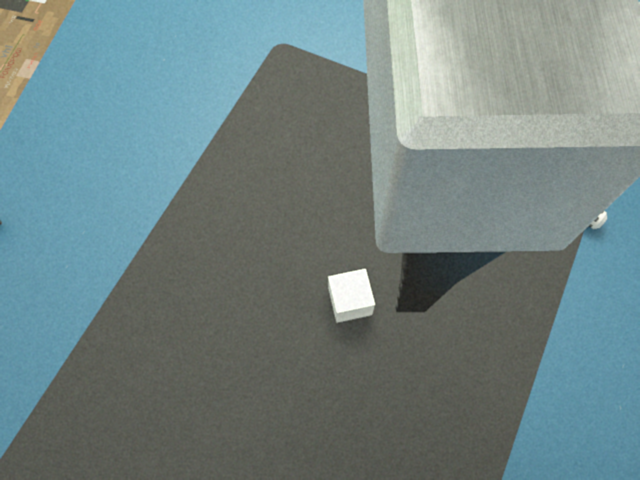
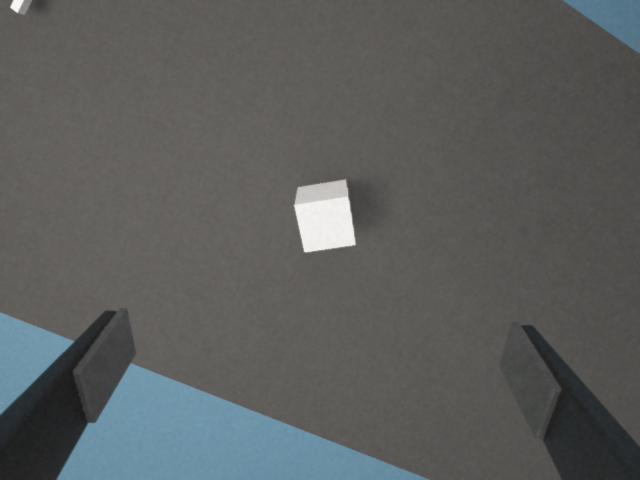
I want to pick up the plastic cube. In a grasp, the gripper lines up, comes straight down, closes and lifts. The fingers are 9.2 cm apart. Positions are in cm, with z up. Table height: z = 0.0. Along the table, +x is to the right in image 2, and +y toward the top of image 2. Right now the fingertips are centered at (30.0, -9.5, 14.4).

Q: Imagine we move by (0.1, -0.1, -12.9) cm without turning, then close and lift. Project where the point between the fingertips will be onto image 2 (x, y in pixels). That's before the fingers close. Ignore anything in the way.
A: (325, 179)

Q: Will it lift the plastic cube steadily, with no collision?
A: No.
